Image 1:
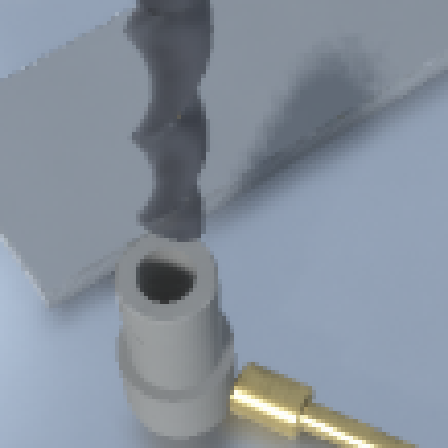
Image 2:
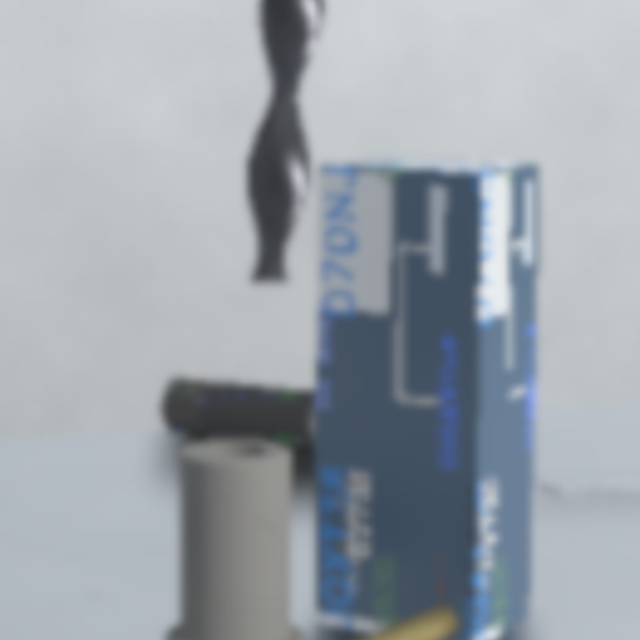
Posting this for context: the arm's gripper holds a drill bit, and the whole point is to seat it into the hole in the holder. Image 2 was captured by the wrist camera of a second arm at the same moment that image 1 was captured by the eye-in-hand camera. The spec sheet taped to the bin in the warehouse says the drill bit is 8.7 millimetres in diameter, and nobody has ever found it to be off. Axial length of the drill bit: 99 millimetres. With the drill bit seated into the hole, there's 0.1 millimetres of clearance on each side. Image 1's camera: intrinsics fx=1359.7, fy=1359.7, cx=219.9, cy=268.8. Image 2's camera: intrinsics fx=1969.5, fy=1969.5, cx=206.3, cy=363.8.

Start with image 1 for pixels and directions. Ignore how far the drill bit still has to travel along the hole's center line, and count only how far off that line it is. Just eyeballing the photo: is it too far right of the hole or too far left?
It's too far right.
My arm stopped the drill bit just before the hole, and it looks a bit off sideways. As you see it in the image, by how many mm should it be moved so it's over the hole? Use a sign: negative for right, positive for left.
+1 mm
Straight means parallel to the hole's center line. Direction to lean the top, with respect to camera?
Away from the camera.
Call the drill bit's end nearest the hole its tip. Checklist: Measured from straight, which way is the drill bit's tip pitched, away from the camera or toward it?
The tip is pitched 4.4° away from the camera.
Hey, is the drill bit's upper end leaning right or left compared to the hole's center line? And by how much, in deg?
Right, 2.6 degrees
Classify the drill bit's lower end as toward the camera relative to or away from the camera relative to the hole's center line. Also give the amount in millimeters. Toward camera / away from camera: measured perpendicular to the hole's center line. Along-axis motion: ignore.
Toward, 4 mm
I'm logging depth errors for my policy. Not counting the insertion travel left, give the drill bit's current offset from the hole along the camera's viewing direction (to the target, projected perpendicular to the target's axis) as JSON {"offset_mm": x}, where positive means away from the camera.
{"offset_mm": -4}
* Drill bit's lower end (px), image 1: (169, 225)
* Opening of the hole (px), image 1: (165, 275)
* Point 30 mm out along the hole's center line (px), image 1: (151, 168)
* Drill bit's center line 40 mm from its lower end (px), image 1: (168, 61)
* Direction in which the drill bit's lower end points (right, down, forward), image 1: [-0.03, 0.38, 0.92]
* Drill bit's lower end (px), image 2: (268, 281)
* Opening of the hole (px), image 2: (234, 450)
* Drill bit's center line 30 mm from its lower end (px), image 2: (287, 55)
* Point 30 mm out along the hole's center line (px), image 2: (234, 229)
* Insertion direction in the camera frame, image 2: [0.00, 0.99, 0.16]
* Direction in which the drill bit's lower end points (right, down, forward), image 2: [-0.08, 0.99, 0.12]
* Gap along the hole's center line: 23 mm
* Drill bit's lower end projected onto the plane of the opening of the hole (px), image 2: (268, 449)
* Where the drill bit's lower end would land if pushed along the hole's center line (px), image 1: (179, 302)
